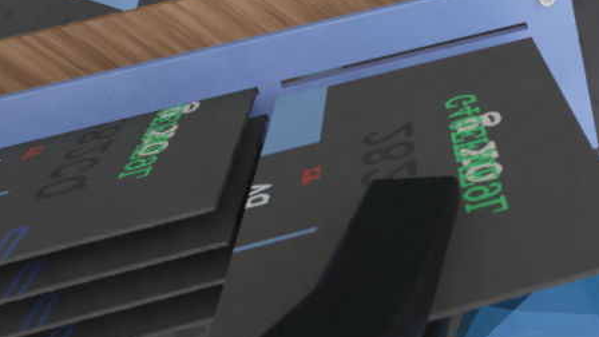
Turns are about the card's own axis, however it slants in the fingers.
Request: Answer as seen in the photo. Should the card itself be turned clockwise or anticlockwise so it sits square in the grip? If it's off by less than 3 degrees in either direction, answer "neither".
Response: clockwise
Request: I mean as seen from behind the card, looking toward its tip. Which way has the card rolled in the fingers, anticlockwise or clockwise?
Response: anticlockwise
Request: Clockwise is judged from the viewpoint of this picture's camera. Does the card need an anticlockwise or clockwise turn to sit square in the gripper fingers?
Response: clockwise
